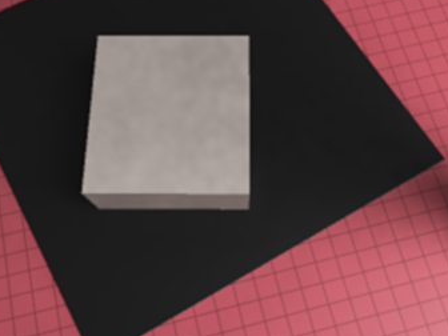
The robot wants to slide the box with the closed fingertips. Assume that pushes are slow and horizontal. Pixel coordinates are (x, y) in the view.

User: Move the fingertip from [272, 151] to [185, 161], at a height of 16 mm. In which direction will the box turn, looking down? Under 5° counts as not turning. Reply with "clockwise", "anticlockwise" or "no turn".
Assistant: clockwise
